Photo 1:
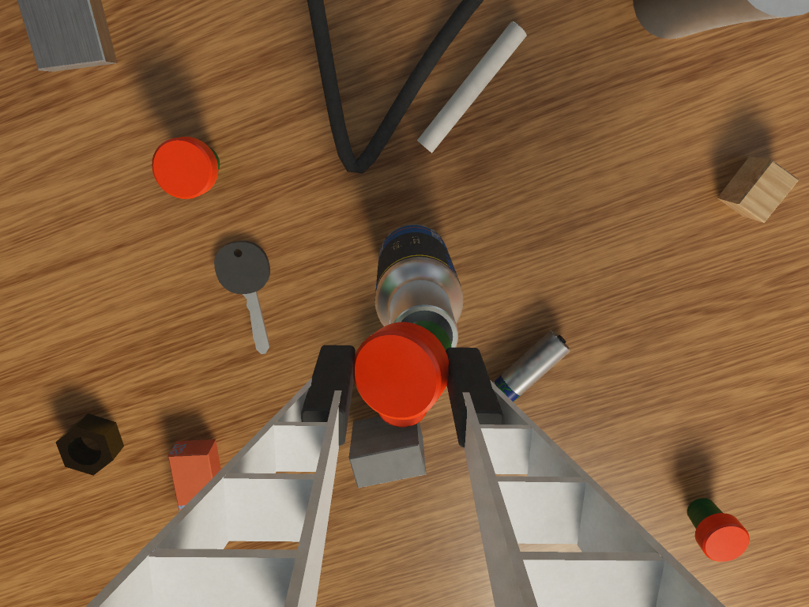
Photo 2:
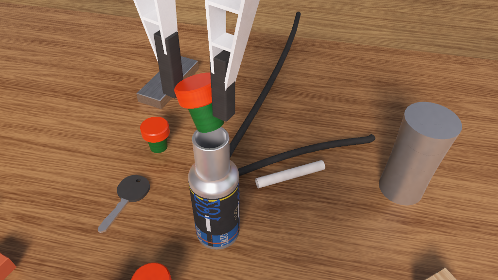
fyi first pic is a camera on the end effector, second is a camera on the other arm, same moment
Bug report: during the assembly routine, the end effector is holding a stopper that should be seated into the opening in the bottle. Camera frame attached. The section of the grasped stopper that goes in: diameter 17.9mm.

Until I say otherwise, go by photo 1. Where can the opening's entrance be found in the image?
(424, 337)
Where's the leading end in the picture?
(425, 346)
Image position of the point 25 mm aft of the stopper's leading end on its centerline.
(398, 373)
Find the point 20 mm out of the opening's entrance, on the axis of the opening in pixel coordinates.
(427, 363)
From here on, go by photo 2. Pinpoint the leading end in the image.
(210, 125)
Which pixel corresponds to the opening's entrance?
(210, 137)
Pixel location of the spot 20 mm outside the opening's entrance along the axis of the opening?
(208, 111)
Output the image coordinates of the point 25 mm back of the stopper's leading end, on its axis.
(197, 86)
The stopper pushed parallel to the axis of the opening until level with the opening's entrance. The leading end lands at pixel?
(211, 136)
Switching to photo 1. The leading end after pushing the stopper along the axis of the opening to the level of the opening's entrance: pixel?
(424, 335)
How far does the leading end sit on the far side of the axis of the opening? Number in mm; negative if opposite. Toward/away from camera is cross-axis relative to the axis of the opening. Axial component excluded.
-0.8
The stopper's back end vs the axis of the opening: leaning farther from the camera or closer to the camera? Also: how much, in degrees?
Closer, 7.9°
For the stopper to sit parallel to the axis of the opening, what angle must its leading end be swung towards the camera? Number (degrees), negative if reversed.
+7.9
